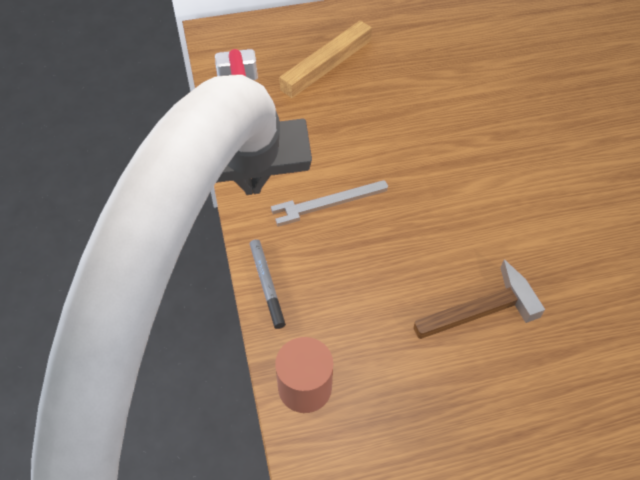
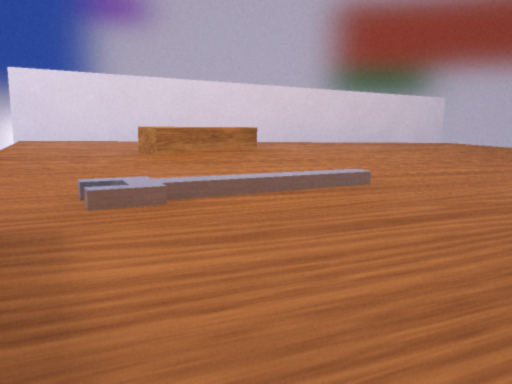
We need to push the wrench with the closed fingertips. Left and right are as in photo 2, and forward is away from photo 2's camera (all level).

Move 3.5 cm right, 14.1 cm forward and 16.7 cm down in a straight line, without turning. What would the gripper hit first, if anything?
Nothing
